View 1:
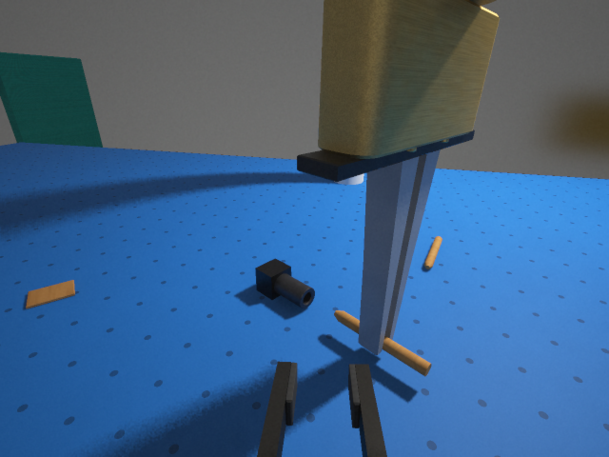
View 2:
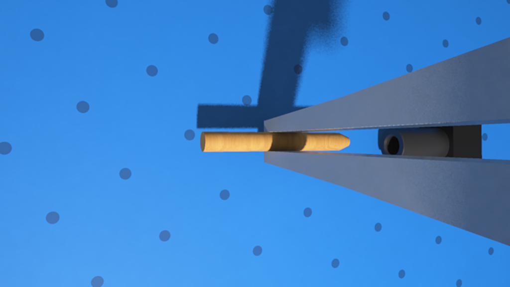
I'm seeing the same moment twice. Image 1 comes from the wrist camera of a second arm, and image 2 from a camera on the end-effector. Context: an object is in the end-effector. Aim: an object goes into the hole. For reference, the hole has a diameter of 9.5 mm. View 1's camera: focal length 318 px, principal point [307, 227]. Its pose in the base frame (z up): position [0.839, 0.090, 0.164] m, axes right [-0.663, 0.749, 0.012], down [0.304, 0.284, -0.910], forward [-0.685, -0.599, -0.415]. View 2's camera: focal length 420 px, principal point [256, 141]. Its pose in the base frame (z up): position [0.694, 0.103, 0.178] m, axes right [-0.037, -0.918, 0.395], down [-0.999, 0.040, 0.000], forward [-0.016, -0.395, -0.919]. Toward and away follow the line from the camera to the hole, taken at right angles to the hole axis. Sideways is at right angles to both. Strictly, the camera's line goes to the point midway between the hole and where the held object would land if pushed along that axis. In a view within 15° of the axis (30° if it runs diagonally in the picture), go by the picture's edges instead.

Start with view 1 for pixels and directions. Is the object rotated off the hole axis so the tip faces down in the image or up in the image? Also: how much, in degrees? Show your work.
Tip at [335, 312]
50 mm back along its center line: [398, 351]
If it were straight, that would be at [399, 349]
The difference has a component of 2.3 px down in the image
At about 1.66 px/mm, that's 2.3 / 1.66 = 1.4 mm
Its tail end leans asin(1.4 / 50) = 2° that way, so its tip points up in the image
=> up, 2 deg
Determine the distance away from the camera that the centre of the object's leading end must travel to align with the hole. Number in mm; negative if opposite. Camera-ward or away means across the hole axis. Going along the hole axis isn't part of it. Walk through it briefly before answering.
View 1: tip at [335, 312], hole at [307, 298]
View 2: tip at [347, 141], hole at [391, 145]
Let g be the gap along the axis, d the offset away from view 1's camera, and s the offset downward in view 1
s ≈ -1.1 mm
In view 1 it looks 22.3 mm out along the axis: 0.84 g + 0.53 d = 22.3
In view 2 it looks -2.4 mm across the axis (down is positive): 0.68 d - 0.73 s = -2.4
Solving: g = 29.5 mm, d = -4.7 mm
=> +4.7
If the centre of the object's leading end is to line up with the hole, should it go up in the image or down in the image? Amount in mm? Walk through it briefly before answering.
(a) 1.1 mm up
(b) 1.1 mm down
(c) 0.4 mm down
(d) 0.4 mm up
Tip at [335, 312], hole at [307, 298]
Gap along the axis ≈ 29.3 mm
Pushed straight in, it lands at [305, 295]
Its miss has a component of 1.4 px up in the image
Scale that way ≈ 1.31 px/mm
Offset = 1.4 / 1.31 = 1.1 mm
=> b
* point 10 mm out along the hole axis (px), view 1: [317, 304]
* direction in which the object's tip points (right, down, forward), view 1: [-0.72, -0.31, 0.62]
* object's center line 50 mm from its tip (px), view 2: [246, 141]
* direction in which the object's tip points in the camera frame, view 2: [0.93, 0.00, 0.38]
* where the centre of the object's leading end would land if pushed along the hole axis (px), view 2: [397, 140]
